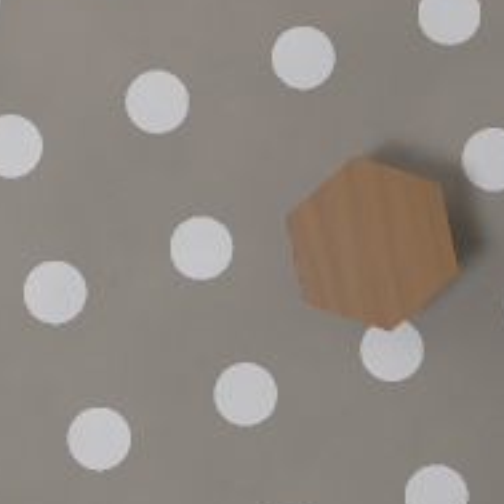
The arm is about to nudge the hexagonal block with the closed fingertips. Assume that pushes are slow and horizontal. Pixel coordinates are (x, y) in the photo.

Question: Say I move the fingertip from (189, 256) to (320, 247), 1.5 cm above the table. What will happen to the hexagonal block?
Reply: It slides along with almost no turn.

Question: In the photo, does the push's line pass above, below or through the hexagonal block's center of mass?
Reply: Through it

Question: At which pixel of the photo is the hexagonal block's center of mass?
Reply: (366, 243)

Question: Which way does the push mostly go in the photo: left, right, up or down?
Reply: right
